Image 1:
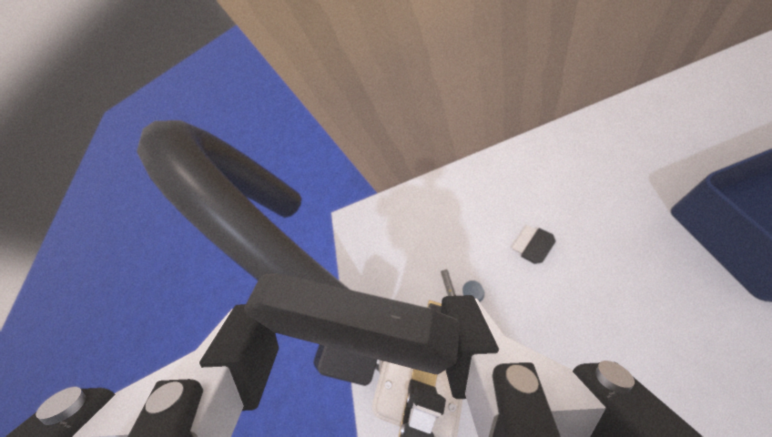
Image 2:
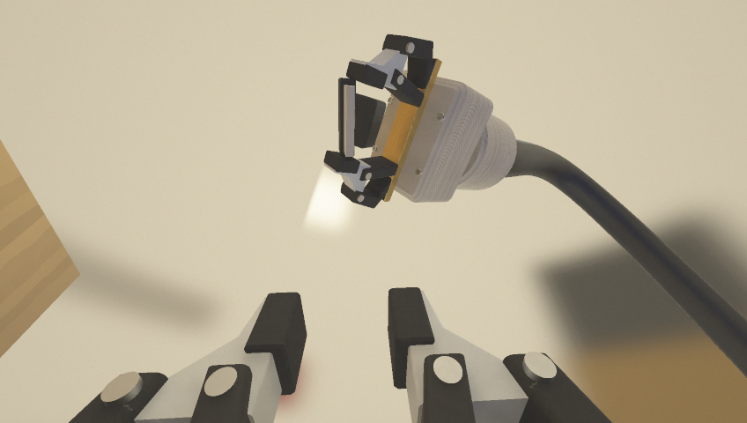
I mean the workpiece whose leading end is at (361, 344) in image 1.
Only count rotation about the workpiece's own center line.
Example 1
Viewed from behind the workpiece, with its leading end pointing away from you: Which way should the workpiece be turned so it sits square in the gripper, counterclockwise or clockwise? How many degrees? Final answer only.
15.6° counterclockwise
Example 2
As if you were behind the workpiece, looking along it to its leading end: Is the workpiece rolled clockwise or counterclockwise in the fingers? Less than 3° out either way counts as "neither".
Clockwise
